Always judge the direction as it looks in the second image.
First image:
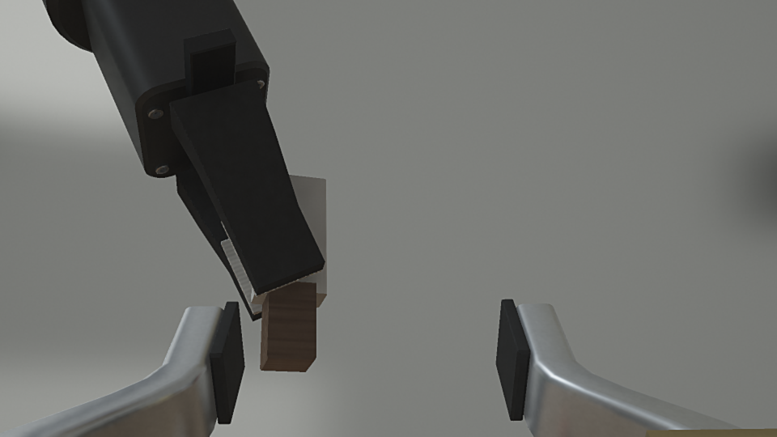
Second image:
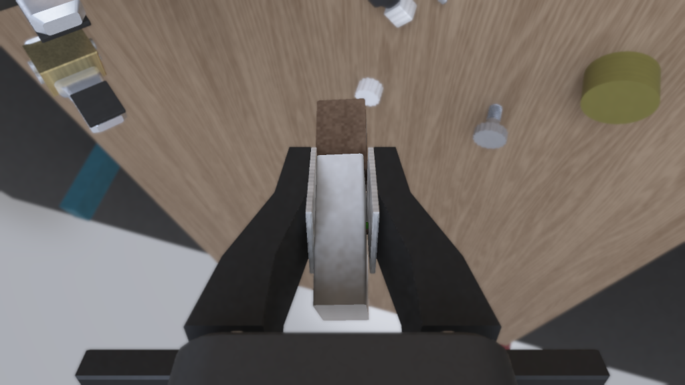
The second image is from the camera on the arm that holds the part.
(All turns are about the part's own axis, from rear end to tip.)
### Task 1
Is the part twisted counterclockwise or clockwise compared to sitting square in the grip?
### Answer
counterclockwise
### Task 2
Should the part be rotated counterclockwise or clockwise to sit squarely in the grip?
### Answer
clockwise
